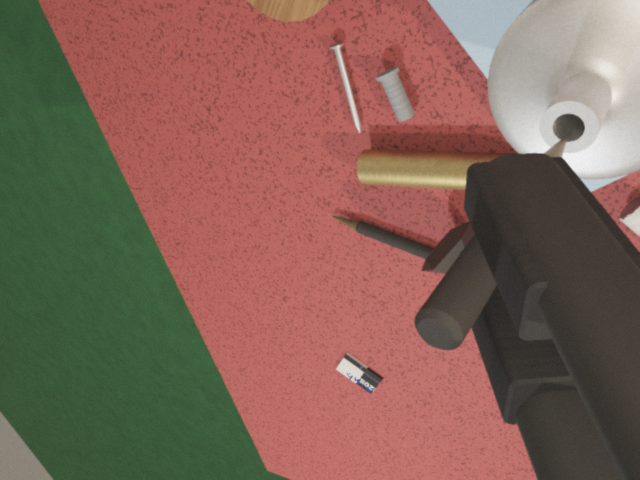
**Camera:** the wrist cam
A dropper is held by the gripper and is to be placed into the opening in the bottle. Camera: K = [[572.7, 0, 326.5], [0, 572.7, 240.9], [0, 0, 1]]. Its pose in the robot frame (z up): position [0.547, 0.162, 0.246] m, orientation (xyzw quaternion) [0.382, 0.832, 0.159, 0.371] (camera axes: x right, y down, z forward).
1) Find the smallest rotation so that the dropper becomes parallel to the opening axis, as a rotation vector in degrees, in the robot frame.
[-3, -1, 0]

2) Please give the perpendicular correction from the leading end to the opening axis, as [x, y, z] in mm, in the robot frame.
[0.2, -0.3, 0.0]

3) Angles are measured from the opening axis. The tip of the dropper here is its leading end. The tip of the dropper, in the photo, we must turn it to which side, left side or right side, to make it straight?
left

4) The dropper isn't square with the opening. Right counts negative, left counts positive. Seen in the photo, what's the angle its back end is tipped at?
3°

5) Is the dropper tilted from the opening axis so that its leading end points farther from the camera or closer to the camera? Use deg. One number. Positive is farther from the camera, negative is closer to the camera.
0

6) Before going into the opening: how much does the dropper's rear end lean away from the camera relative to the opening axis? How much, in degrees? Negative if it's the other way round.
0
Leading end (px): (563, 140)
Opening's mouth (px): (568, 127)
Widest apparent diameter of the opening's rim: 32 px
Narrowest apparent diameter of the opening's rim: 28 px
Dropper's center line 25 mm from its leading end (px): (529, 192)
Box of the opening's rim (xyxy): [552, 113, 584, 141]
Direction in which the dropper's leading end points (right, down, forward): [0.54, -0.52, 0.66]
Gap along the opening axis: 6.7 mm
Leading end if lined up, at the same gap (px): (562, 140)
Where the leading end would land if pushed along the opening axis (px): (570, 128)
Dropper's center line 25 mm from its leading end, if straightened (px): (535, 196)
